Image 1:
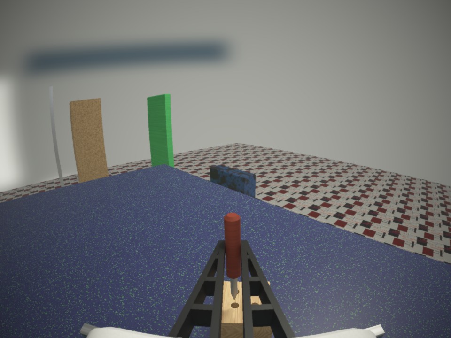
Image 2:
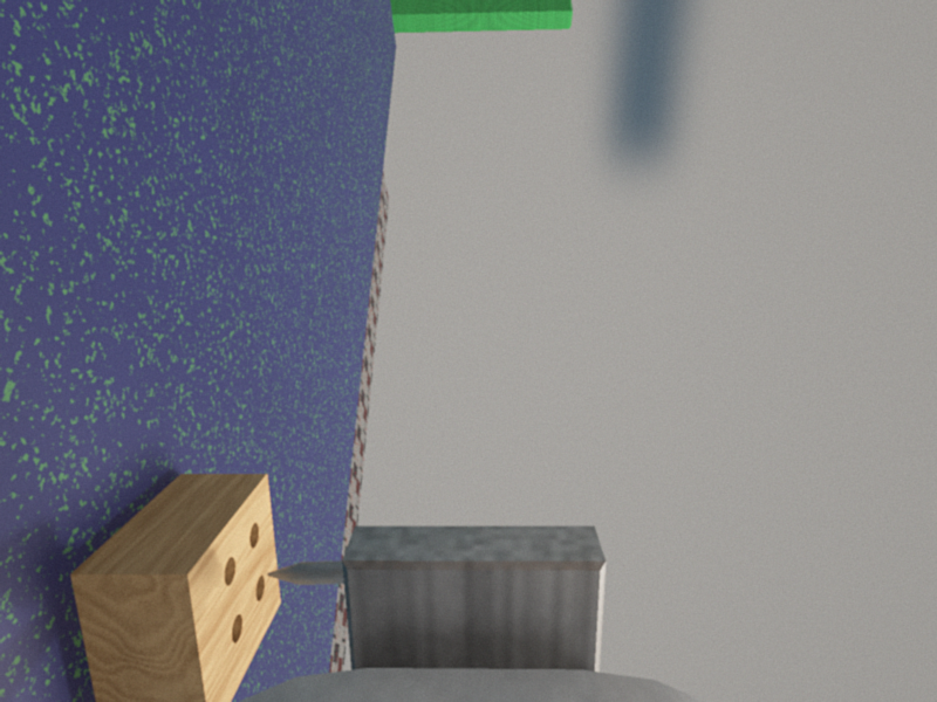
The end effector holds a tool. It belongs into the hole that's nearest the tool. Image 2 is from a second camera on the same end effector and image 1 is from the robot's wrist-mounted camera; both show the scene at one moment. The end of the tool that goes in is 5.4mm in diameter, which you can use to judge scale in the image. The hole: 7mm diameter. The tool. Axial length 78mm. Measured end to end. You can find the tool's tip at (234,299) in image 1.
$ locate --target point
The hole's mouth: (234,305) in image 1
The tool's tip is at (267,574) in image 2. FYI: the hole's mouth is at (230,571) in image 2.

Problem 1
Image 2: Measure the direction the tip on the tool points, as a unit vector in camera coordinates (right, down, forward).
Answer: [-1.00, 0.03, 0.01]
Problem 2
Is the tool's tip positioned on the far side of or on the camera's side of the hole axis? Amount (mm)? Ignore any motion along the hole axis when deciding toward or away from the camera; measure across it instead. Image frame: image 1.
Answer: 1.9 mm to the camera's side
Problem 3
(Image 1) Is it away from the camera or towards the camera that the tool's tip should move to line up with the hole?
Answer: Away
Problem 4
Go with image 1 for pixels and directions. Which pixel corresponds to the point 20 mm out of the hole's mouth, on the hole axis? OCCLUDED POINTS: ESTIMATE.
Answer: (235,289)
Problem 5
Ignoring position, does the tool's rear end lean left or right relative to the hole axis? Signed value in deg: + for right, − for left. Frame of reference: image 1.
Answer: -1
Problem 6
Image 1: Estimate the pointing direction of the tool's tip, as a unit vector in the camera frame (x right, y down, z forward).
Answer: [0.03, 0.97, 0.26]
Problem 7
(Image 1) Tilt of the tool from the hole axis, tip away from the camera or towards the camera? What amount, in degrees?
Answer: 1 degree towards
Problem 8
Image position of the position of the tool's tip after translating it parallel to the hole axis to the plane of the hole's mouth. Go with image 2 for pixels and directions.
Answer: (226,574)
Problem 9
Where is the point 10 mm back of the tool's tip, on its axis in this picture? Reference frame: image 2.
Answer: (308,573)
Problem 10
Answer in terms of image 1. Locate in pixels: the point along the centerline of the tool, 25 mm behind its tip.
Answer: (233,277)
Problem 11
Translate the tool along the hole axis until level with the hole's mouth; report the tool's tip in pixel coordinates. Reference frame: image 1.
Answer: (234,307)
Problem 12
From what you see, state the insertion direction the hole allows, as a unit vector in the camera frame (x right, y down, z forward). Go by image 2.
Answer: [-1.00, 0.01, 0.03]
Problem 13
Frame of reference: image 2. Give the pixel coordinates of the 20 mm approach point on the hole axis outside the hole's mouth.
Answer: (309,571)
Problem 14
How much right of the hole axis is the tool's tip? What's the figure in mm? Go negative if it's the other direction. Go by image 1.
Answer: -0.5
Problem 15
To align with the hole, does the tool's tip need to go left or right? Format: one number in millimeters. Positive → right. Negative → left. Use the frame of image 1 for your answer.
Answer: 0.5
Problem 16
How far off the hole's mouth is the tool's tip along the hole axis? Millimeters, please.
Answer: 10.3 mm
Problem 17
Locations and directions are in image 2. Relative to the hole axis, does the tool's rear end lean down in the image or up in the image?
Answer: Up
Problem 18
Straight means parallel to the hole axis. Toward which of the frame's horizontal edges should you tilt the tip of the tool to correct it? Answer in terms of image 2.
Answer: Toward the top edge
